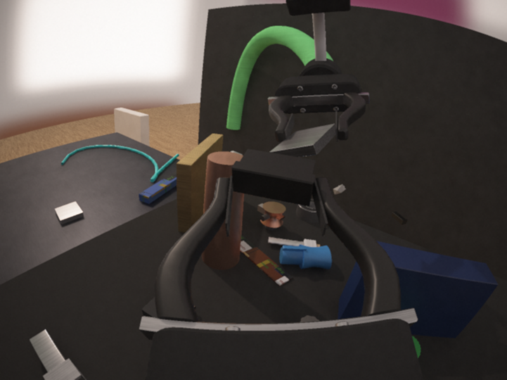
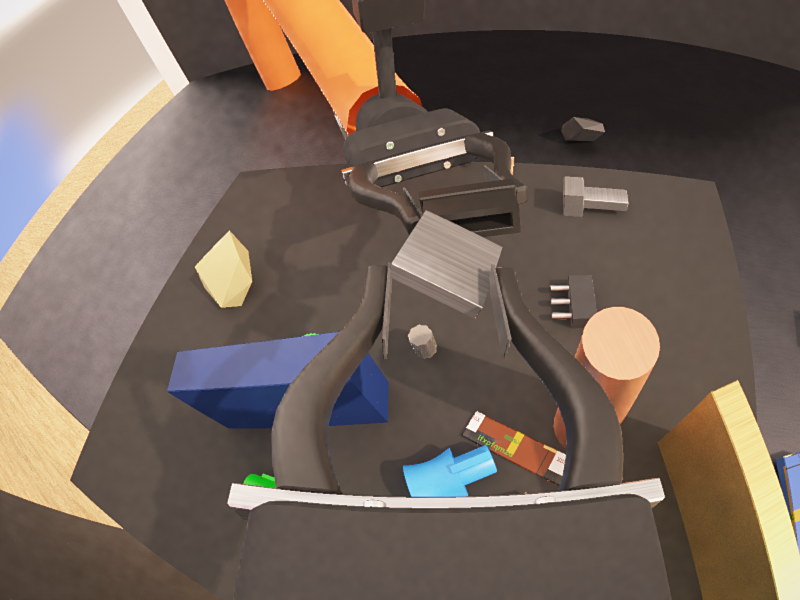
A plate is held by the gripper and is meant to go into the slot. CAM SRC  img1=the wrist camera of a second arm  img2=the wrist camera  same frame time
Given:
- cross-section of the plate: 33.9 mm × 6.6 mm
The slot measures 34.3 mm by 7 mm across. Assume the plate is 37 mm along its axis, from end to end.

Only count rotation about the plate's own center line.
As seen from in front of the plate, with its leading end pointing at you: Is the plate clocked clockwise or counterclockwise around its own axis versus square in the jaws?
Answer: counterclockwise
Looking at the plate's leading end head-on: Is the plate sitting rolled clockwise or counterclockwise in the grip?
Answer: counterclockwise
